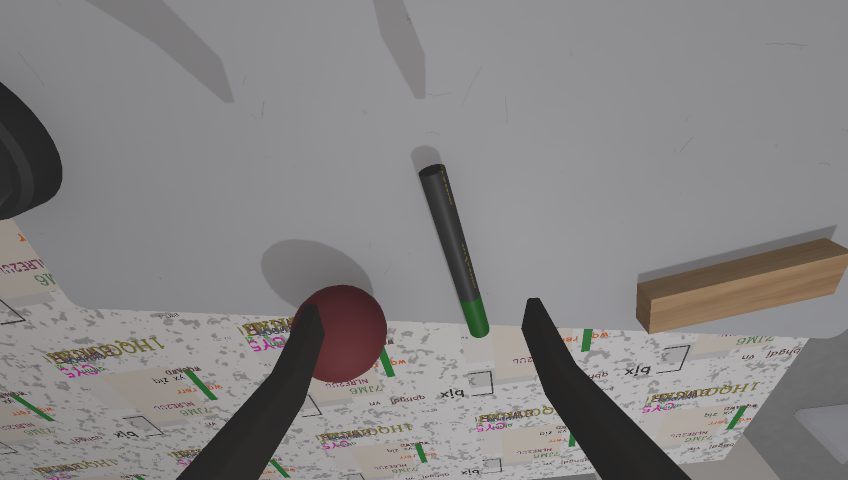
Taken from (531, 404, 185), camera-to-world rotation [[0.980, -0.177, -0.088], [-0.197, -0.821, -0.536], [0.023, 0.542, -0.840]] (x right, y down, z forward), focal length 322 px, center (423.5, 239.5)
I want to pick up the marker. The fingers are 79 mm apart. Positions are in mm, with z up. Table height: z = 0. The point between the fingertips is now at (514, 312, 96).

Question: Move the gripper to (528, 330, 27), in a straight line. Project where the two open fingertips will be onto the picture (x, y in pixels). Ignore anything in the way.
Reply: (365, 196) and (513, 192)

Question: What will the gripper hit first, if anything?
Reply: Nothing

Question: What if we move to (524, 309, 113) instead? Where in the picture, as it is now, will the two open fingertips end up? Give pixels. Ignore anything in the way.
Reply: (340, 360) and (568, 353)

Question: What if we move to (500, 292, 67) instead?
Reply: (323, 307) and (480, 302)

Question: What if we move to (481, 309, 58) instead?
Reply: (279, 277) and (436, 273)

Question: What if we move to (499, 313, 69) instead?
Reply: (303, 280) and (474, 276)
